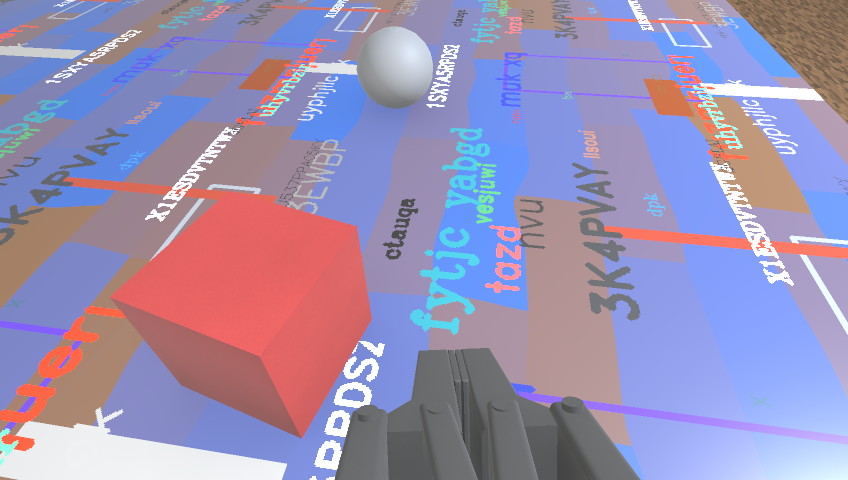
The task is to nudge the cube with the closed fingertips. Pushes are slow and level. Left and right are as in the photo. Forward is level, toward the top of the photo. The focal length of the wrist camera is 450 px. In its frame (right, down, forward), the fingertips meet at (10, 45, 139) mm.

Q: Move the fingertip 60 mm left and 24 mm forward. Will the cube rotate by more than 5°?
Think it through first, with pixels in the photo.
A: The push goes from (455, 384) to (277, 322).
In the photo, it goes mostly left.
The center of mass is at (264, 310). Projected to the push's height, it's at (266, 316).
The push's line passes through the center of mass.
Pushing left, through the center of mass, slides it with almost no turn.
Answer: No.

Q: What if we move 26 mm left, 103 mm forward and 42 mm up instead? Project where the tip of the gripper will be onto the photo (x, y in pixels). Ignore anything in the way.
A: (382, 99)

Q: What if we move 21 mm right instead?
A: (522, 383)
